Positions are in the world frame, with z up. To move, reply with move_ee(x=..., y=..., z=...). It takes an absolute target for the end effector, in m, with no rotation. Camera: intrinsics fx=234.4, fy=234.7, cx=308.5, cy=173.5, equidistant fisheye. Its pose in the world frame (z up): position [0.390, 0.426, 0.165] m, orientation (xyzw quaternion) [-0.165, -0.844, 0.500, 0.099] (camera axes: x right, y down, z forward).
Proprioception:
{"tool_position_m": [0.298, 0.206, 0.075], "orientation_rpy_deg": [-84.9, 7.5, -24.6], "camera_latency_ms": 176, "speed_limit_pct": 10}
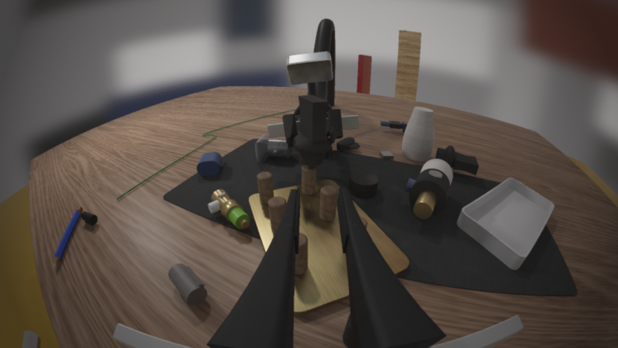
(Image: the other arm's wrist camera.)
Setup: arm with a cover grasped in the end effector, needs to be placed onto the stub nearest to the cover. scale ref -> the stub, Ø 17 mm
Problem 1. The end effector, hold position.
move_ee(x=0.298, y=0.206, z=0.075)
